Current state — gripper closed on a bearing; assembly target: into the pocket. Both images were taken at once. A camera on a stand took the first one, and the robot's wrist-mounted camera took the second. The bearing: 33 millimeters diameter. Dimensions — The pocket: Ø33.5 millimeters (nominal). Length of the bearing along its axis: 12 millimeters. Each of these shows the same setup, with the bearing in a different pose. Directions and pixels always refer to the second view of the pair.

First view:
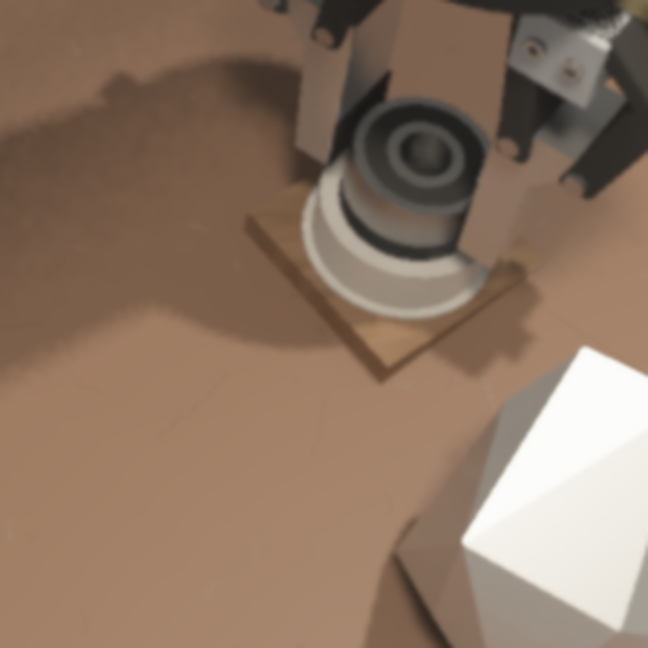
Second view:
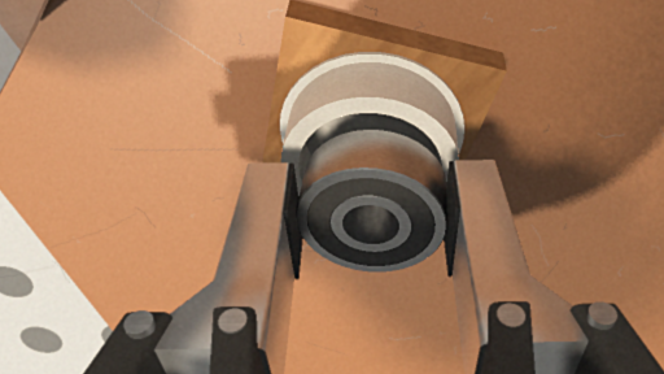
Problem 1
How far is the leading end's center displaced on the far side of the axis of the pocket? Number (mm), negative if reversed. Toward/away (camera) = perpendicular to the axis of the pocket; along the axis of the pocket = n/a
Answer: 2
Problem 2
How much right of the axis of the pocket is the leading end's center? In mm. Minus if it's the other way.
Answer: 1
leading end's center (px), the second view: (375, 186)
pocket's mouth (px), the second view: (370, 171)

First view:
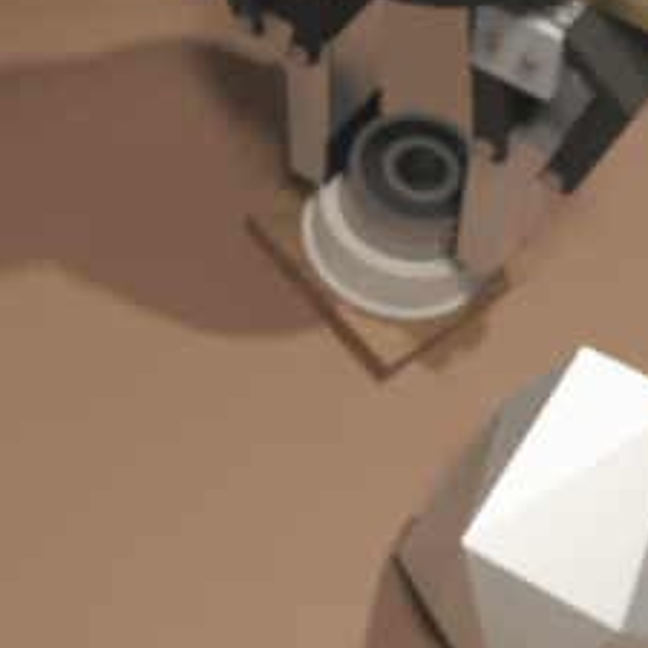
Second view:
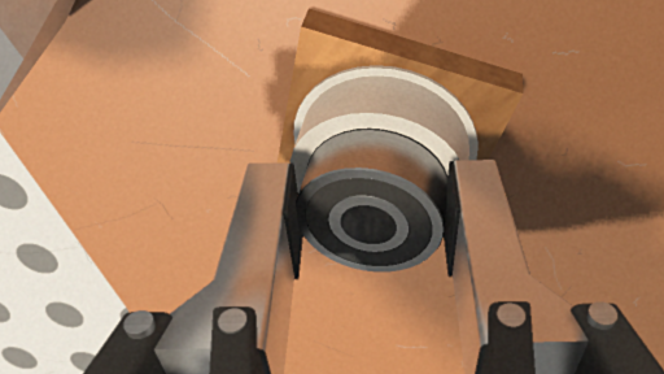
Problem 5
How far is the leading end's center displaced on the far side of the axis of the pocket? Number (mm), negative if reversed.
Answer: 0
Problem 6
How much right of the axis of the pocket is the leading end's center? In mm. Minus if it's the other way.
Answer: 0
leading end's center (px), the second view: (377, 186)
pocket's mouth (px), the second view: (377, 184)

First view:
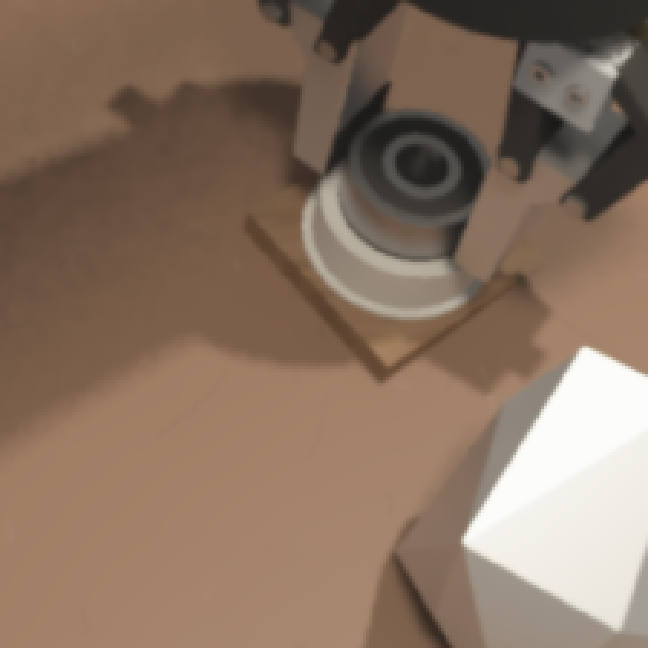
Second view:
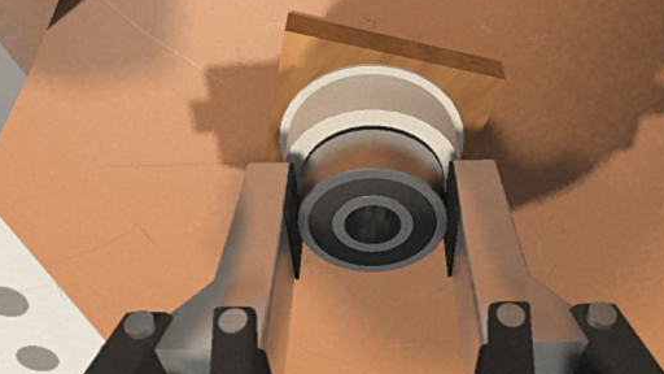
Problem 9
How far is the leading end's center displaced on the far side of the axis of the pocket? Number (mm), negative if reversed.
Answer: 0
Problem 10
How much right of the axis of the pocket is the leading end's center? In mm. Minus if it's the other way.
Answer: 0
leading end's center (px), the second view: (372, 186)
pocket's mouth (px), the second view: (372, 182)

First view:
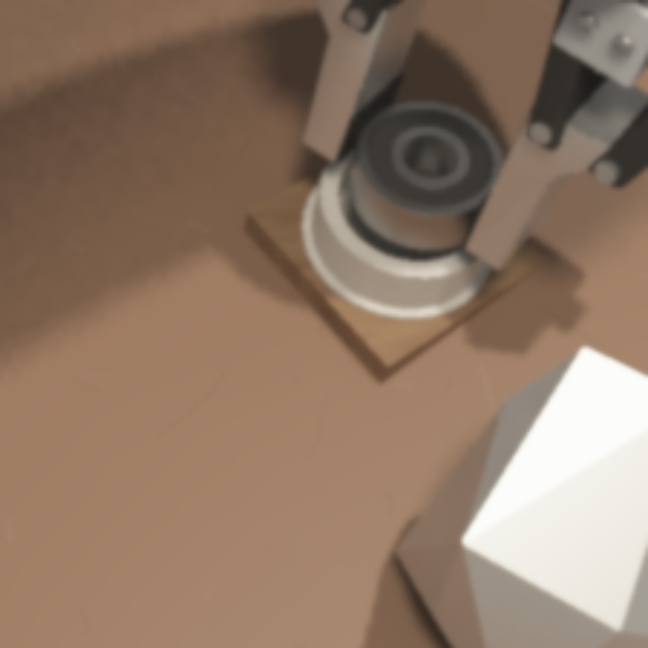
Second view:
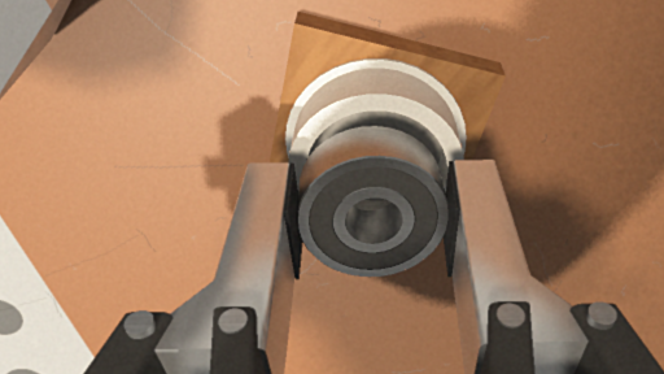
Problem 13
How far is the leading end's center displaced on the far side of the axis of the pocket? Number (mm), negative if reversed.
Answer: 1
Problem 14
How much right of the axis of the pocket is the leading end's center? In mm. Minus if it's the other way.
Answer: -1
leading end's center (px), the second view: (370, 188)
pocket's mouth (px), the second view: (376, 174)

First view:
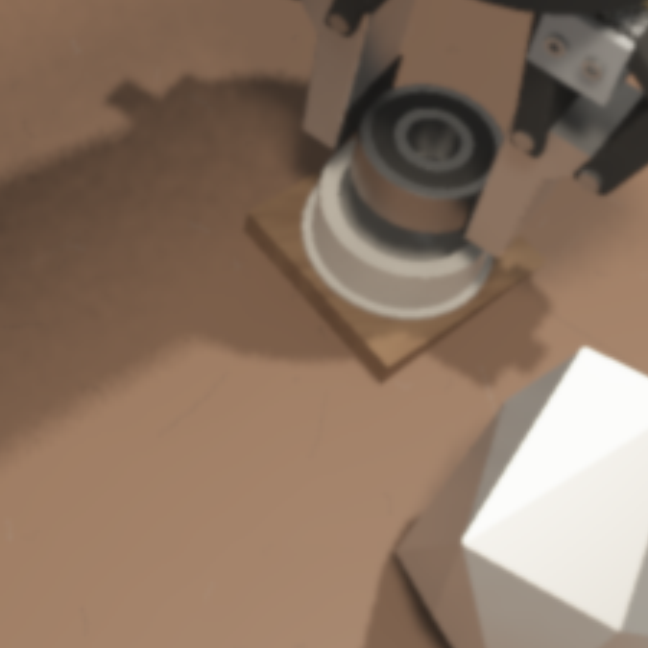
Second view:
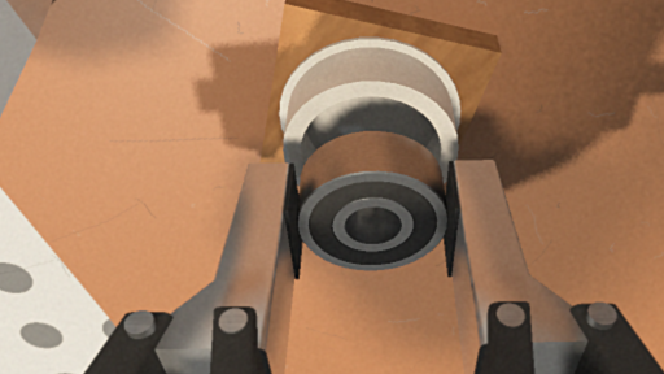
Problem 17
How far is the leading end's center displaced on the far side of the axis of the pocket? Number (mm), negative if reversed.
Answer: 2
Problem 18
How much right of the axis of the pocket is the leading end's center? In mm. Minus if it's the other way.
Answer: 0
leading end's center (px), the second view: (371, 185)
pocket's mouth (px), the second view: (371, 154)

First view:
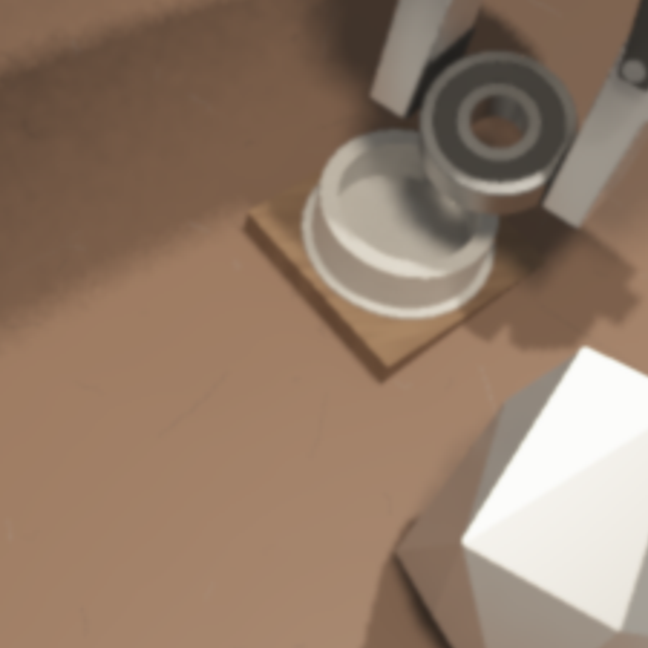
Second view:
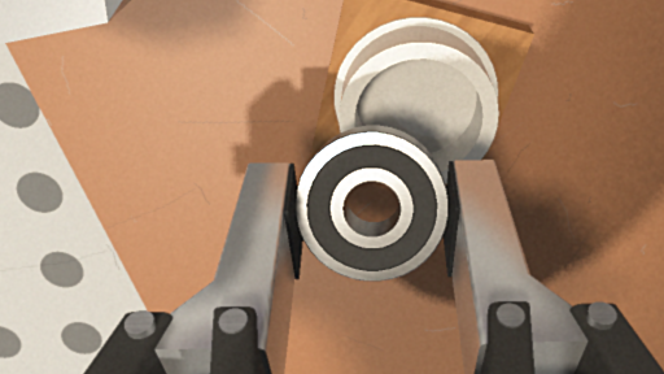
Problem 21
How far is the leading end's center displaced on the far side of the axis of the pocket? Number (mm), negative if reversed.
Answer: 7
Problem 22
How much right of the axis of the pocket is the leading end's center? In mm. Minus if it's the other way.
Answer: -12
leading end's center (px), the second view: (373, 196)
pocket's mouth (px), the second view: (418, 120)
